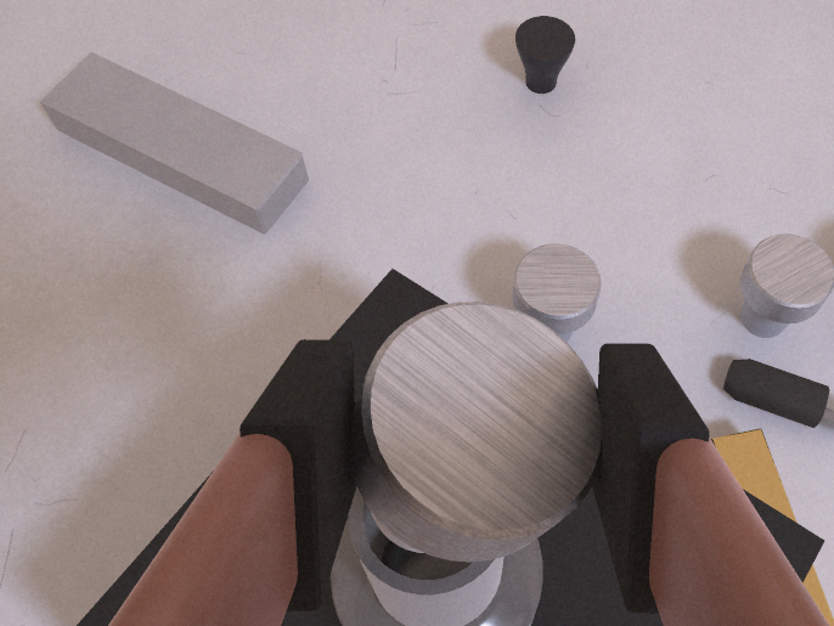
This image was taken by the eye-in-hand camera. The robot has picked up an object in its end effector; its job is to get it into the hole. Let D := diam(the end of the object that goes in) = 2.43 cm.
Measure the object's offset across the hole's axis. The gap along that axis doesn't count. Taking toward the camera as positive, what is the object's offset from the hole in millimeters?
1 mm

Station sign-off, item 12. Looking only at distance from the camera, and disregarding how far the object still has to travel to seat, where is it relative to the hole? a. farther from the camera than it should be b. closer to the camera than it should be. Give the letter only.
b

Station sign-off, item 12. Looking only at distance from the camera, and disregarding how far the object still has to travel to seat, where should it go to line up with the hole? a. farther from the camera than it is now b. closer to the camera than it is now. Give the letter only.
a

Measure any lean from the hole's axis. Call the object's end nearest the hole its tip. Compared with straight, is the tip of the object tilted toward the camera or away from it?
The tip is tilted 3° away from the camera.

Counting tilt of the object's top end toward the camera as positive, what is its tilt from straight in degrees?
3°

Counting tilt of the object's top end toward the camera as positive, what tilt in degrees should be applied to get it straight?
-3°

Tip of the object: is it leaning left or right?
Left.

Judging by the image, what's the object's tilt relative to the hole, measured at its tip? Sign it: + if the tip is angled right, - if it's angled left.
-14°

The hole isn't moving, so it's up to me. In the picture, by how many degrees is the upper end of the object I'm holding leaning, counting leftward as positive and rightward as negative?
-14°
